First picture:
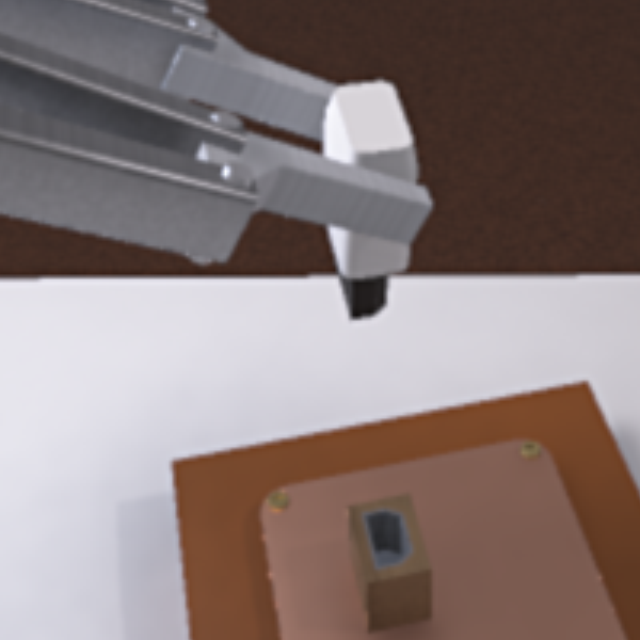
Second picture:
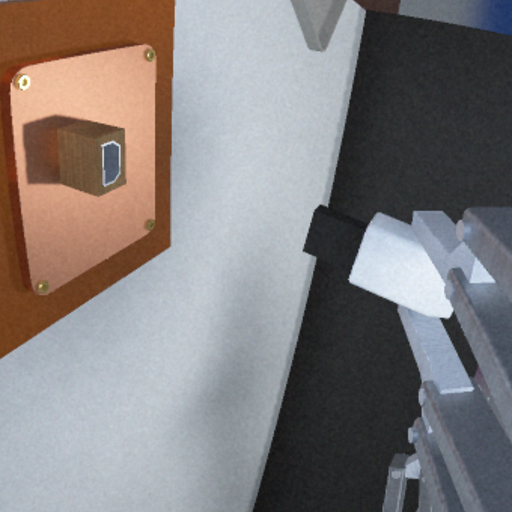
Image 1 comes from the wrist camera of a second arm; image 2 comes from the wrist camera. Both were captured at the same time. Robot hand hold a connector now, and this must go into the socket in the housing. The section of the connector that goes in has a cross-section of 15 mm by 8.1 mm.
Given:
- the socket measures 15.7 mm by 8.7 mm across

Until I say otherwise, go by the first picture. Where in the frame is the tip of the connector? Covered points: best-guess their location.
[361, 290]

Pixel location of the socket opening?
[388, 536]

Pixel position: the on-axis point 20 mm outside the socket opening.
[386, 486]

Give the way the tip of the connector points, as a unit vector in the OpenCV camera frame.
[-0.09, 0.69, 0.72]

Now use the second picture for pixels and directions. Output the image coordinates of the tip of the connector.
[312, 225]

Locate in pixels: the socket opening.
[111, 162]

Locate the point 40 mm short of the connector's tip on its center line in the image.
[433, 276]

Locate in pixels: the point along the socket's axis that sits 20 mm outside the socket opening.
[151, 173]

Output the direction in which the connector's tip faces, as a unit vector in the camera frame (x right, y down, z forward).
[-0.87, -0.37, 0.33]

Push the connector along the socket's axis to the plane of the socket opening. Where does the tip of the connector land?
[104, 164]

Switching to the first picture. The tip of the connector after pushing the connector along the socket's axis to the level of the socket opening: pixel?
[373, 539]

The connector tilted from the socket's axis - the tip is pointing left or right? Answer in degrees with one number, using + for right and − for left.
-4

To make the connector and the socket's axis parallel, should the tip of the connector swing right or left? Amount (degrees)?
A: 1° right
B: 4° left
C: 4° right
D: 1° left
C

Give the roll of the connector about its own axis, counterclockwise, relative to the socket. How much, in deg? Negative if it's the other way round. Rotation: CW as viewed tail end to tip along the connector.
1

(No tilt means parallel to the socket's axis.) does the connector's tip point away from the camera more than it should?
yes

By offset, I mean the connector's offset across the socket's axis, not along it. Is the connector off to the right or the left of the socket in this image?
The left

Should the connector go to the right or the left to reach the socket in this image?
The right

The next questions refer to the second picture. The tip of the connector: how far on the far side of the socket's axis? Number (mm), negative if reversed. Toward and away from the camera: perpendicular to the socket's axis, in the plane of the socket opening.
-3.5
